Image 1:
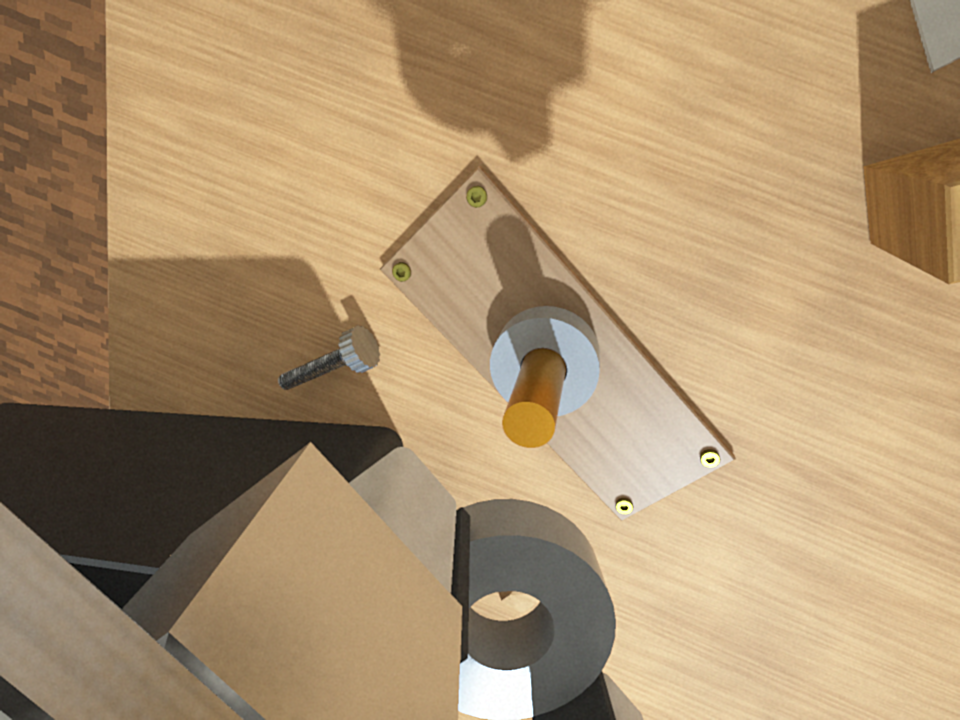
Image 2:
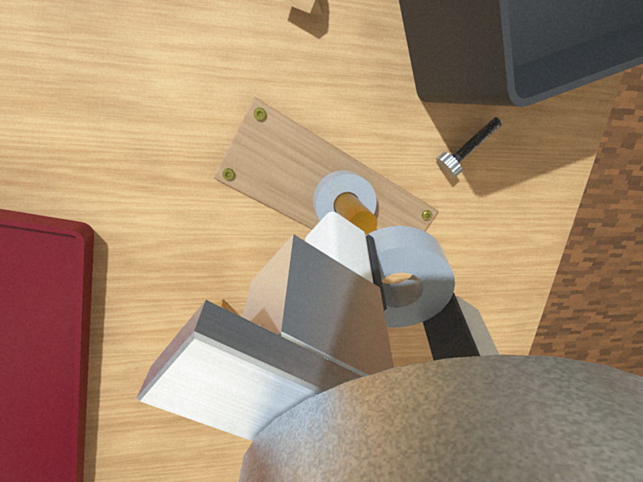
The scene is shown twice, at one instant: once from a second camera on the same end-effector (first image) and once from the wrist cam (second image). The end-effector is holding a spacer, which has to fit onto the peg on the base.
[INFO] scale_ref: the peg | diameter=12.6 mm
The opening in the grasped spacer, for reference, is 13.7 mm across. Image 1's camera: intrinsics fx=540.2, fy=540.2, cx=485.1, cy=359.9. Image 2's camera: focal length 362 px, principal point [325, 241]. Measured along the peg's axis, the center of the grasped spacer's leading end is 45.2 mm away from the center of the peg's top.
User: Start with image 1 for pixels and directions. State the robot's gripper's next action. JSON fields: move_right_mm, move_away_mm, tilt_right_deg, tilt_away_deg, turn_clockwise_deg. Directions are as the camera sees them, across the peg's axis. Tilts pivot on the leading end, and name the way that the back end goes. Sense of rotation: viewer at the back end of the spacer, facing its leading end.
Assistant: {"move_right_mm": -2.9, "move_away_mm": -2.2, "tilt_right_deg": -11, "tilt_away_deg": 13, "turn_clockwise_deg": 0}
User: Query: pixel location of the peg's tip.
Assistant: [528, 425]
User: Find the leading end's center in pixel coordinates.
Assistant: [503, 584]
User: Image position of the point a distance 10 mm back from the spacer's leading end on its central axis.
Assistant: [507, 629]
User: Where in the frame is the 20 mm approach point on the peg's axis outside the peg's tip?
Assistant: [514, 476]
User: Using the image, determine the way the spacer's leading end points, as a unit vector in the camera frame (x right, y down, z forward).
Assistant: [-0.02, -0.25, 0.97]
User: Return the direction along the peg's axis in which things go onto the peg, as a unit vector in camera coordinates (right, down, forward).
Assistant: [0.21, -0.41, 0.89]
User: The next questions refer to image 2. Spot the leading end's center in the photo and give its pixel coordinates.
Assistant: [393, 267]
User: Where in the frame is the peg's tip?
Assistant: [363, 225]
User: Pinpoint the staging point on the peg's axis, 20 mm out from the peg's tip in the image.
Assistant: [377, 242]
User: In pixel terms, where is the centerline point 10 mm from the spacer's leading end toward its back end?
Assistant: [399, 289]
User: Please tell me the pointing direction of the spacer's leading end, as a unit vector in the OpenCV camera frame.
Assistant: [0.00, -0.58, 0.81]
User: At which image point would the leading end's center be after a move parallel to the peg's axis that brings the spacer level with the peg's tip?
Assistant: [356, 221]
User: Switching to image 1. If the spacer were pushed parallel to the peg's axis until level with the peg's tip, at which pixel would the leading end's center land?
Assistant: [538, 436]
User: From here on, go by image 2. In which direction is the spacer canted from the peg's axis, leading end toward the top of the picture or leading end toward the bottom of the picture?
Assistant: up
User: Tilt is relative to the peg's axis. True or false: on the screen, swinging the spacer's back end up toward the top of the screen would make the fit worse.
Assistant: False
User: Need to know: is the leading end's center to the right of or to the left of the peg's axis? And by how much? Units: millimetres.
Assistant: left, 3.1 mm
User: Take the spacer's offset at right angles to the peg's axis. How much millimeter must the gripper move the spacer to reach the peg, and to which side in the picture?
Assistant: 3.1 mm to the right
